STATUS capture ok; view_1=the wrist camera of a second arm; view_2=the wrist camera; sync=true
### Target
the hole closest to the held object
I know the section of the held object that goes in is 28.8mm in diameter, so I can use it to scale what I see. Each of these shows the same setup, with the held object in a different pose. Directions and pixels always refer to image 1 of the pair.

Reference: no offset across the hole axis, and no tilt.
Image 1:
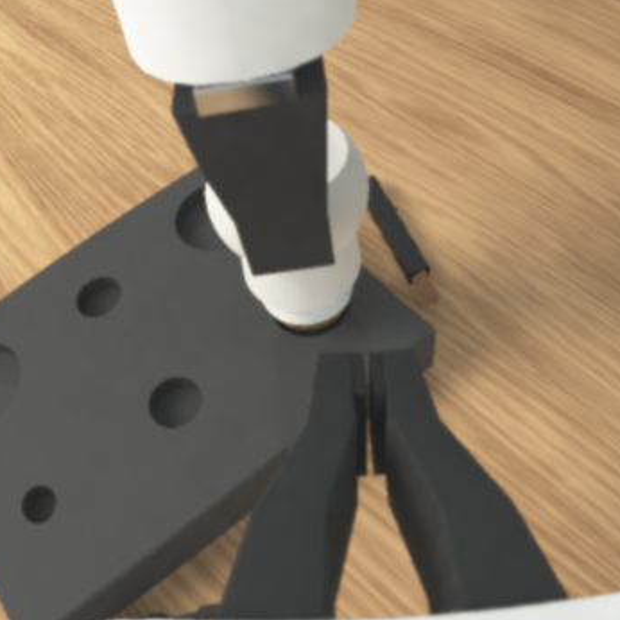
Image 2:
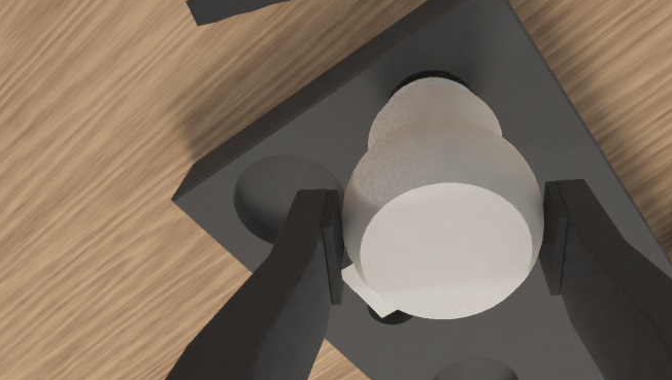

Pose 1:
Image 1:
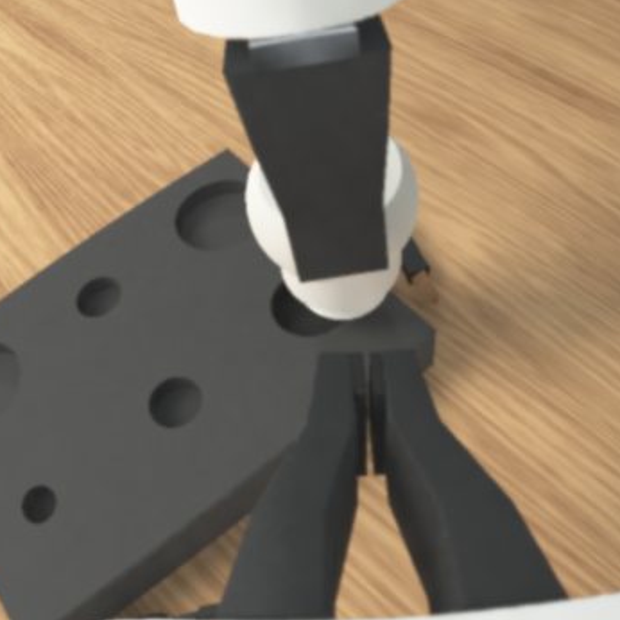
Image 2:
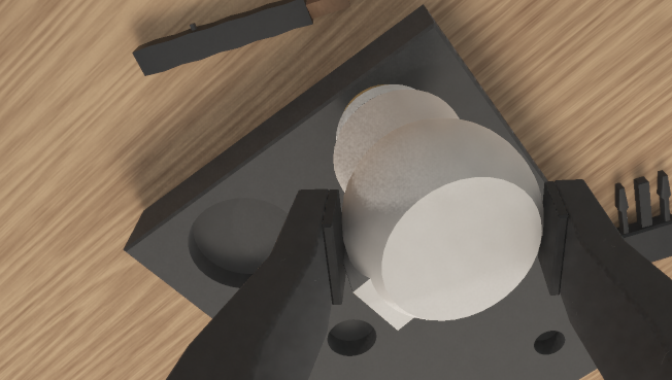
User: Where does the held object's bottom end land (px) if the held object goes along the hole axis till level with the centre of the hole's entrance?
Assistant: (345, 297)

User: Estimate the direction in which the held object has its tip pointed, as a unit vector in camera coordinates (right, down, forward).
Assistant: [0.04, 0.39, 0.92]

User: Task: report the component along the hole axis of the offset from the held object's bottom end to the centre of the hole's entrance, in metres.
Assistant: 0.007 m

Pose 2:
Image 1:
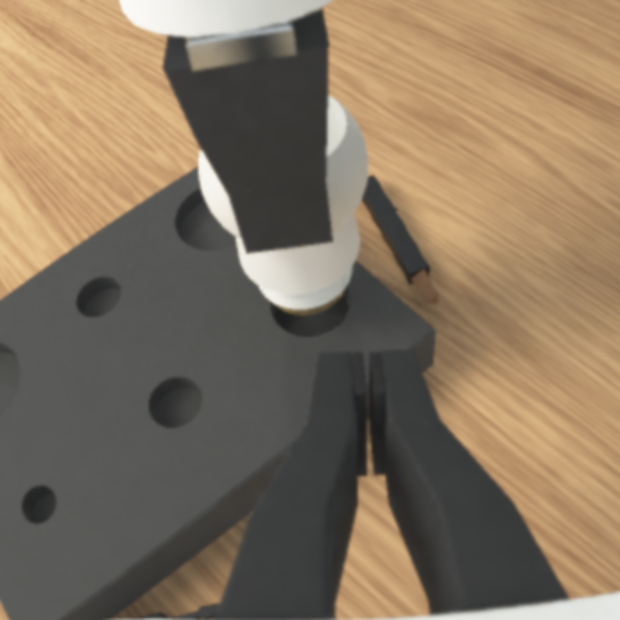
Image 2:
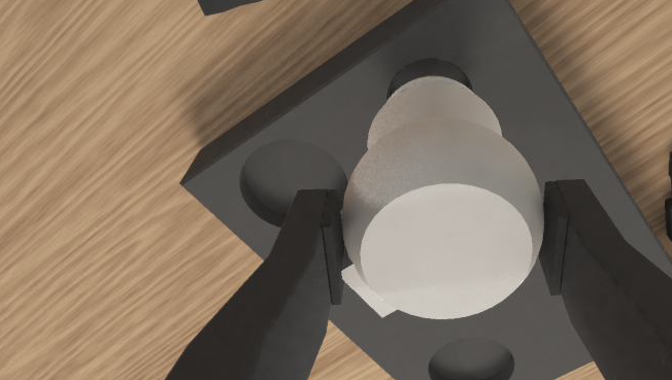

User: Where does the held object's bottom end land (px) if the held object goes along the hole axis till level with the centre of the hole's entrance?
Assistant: (310, 301)

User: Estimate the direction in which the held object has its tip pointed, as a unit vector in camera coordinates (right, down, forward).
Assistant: [0.06, 0.55, 0.83]

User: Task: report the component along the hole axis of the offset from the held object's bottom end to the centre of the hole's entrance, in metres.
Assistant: 0.012 m

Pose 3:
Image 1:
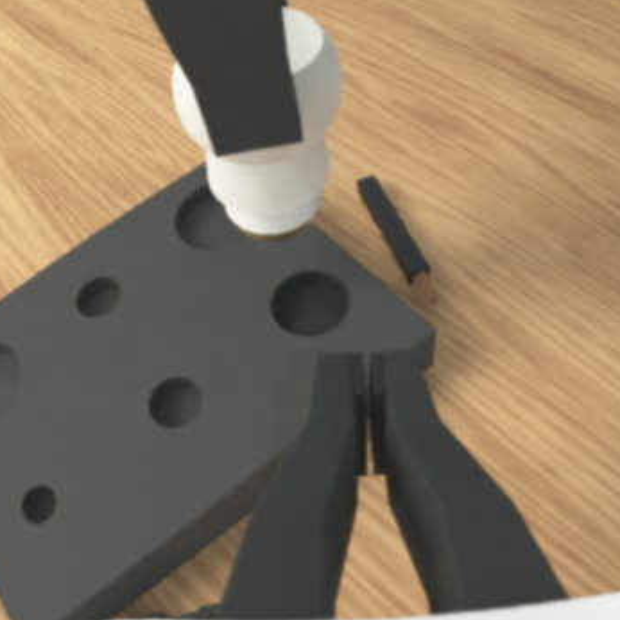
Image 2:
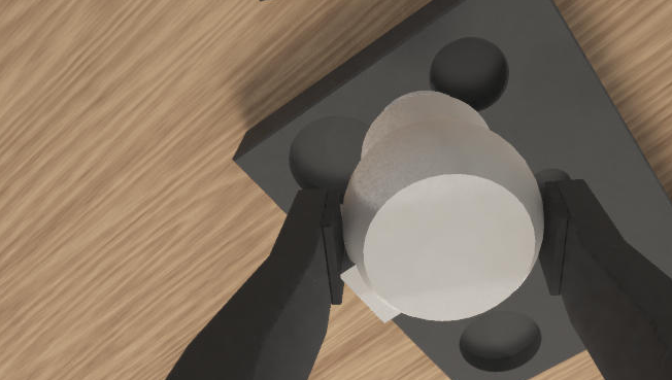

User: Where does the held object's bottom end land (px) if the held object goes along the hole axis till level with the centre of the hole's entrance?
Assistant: (287, 264)

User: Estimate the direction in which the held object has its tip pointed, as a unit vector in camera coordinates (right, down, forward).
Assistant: [0.00, 0.52, 0.85]

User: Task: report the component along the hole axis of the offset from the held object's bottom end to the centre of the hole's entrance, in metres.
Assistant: 0.031 m
